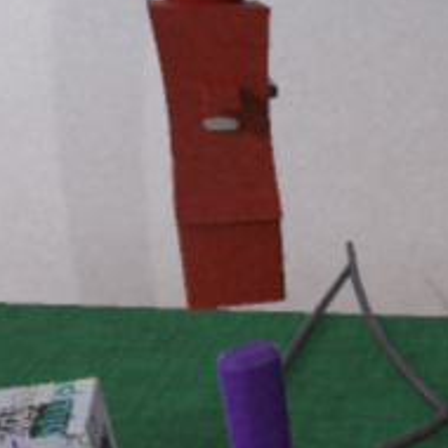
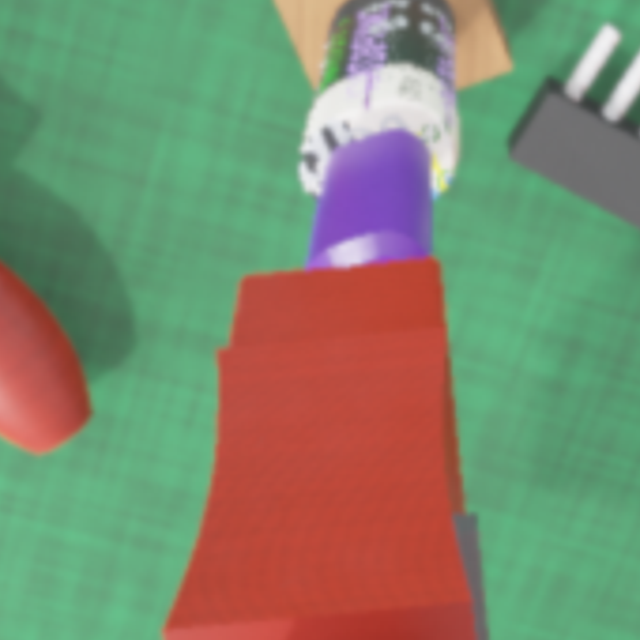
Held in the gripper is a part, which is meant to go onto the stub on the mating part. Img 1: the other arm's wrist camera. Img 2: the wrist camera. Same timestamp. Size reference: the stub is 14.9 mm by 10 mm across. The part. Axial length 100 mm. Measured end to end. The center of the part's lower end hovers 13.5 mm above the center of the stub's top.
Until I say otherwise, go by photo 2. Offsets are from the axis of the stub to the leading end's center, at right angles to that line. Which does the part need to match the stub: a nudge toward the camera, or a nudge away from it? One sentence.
It needs a nudge away from the camera.
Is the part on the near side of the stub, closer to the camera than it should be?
Yes
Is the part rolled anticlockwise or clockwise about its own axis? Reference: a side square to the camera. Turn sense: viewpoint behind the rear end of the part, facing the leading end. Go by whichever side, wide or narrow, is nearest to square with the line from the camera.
Anticlockwise
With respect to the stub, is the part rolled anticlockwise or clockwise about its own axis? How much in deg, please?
16 deg clockwise
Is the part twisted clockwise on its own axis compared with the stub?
Yes
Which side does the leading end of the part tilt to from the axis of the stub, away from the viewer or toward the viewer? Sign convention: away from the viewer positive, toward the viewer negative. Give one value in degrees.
1
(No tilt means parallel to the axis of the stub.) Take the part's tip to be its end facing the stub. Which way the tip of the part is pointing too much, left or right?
It points too much to the left.
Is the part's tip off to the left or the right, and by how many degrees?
The left, 2°
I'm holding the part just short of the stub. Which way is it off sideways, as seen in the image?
Left.
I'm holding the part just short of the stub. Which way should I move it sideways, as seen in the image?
Right.
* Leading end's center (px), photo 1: (234, 292)
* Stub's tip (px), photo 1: (248, 349)
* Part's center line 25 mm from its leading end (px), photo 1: (223, 179)
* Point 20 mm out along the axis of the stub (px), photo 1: (236, 267)
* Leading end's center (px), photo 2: (347, 333)
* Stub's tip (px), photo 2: (366, 287)
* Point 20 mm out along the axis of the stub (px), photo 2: (356, 381)
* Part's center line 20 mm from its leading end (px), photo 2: (344, 438)
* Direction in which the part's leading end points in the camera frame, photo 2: [-0.02, -0.33, 0.94]
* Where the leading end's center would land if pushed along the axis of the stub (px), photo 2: (354, 273)
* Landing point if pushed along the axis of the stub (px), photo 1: (242, 346)
